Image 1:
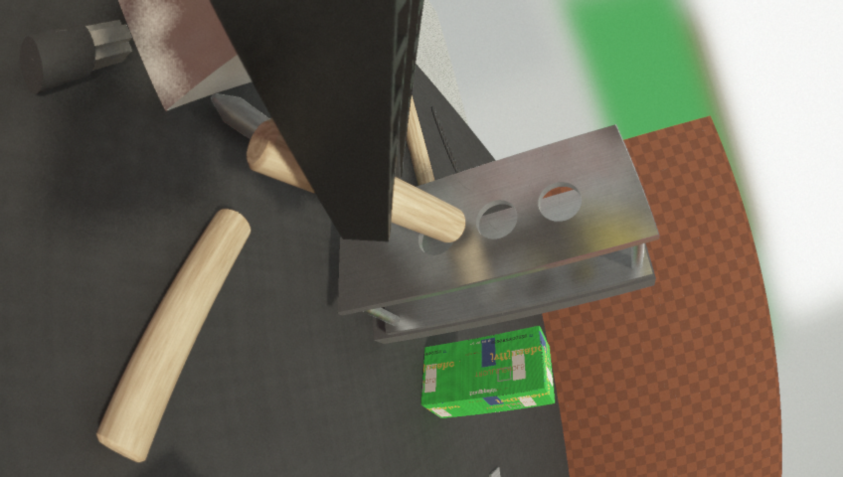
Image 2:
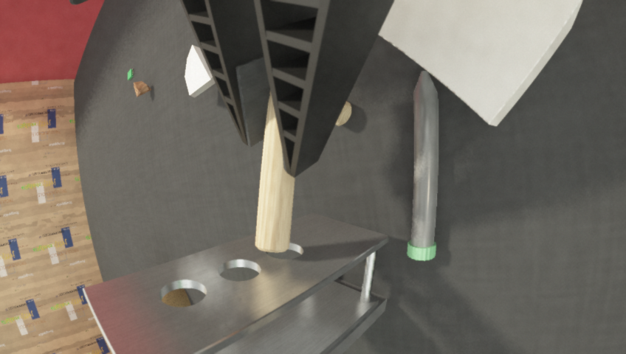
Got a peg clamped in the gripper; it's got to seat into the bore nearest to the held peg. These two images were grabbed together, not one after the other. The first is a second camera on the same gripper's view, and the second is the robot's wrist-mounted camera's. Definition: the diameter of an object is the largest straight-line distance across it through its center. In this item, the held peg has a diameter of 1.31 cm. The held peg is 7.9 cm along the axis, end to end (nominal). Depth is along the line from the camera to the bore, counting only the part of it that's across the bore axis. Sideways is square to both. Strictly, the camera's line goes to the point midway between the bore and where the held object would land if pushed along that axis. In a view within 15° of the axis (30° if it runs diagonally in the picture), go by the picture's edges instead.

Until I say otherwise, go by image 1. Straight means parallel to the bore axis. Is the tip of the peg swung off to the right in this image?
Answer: Yes.
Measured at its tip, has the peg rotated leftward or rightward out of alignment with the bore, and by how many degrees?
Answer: Rightward, 14.4°
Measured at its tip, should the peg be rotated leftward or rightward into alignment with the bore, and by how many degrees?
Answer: Leftward, 14.4°
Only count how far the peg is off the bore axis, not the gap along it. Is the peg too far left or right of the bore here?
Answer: right
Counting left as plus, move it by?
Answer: 6.5 mm
